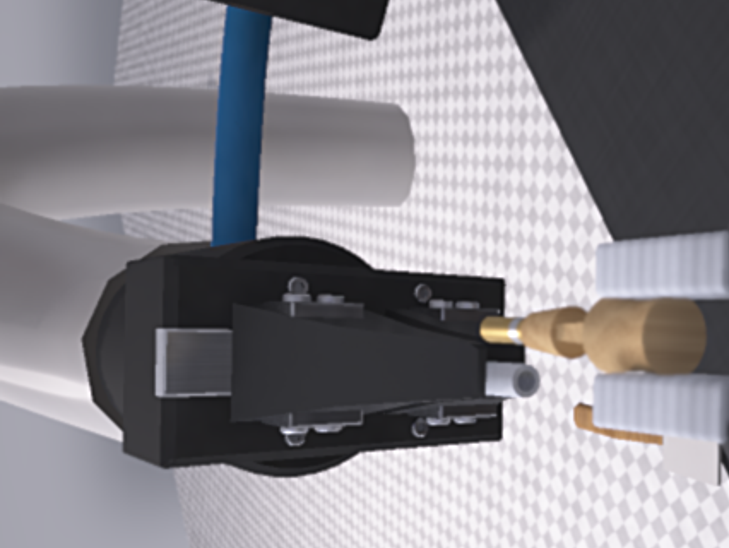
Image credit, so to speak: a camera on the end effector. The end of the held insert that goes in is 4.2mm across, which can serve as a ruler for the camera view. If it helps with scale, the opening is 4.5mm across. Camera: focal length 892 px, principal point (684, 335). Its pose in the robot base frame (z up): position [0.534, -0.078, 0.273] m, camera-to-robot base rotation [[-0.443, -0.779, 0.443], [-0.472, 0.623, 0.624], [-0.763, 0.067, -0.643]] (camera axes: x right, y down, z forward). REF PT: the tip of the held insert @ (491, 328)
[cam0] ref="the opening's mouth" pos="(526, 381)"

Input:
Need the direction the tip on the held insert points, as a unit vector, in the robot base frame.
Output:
[0.65, 0.76, 0.03]

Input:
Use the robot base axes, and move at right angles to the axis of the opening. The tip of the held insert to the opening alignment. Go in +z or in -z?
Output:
-z

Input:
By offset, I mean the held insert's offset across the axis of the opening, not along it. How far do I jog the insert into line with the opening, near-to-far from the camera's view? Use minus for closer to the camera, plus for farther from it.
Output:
+23.6 mm

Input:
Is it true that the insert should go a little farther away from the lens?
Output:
Yes

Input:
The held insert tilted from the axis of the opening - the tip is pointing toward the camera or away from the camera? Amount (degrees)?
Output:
3° away

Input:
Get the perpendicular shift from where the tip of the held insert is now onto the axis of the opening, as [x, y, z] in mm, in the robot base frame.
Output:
[-8.2, 9.4, -22.1]

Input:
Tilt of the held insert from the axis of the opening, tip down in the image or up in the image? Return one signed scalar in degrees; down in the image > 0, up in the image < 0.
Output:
-1

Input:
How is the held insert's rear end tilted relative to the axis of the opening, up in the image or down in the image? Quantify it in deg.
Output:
1° down

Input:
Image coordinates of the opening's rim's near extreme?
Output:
(517, 381)

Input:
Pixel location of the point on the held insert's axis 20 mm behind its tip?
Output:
(558, 331)

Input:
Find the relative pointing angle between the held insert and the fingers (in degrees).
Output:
3

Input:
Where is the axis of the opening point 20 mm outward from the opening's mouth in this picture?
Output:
(588, 386)

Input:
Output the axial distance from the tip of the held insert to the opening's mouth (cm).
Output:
2.22

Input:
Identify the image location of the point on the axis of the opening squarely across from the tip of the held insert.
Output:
(596, 387)

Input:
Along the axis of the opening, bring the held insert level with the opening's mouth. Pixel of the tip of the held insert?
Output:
(424, 328)

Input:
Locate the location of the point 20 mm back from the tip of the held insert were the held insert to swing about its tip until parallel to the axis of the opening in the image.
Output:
(564, 329)
